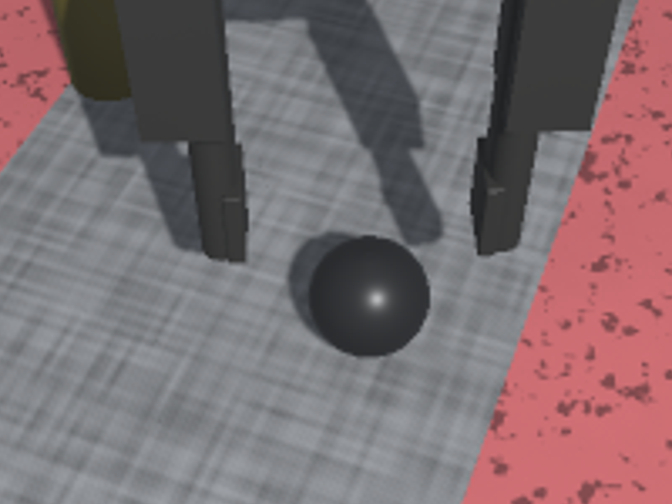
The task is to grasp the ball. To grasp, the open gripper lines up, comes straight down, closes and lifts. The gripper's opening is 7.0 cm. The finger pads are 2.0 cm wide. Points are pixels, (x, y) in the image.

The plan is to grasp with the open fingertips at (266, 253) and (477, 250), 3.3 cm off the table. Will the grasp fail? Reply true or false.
true
